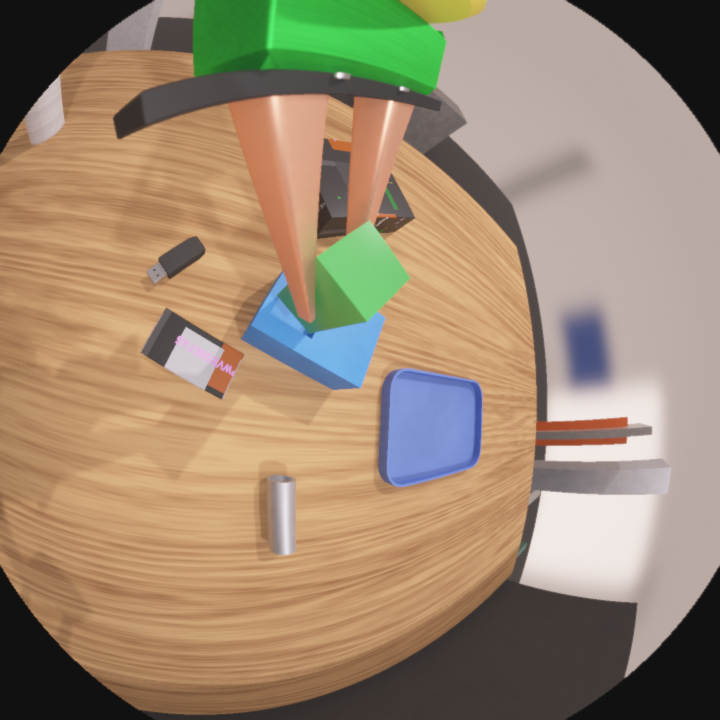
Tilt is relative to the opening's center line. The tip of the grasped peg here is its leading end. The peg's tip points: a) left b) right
b
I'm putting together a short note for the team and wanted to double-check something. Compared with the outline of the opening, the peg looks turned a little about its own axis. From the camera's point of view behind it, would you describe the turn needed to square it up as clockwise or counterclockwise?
Counterclockwise
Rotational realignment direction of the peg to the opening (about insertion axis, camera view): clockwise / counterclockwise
counterclockwise
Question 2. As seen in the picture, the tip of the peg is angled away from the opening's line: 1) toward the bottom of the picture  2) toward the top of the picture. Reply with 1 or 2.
2
